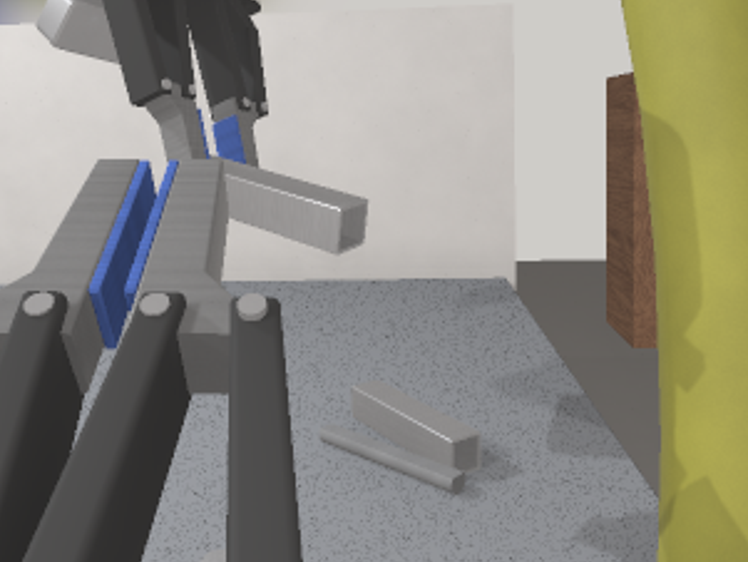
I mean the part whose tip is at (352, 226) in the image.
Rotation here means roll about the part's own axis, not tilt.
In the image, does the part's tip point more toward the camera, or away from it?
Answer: toward
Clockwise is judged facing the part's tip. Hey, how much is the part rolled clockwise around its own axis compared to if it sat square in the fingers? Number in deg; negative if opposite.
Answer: -14
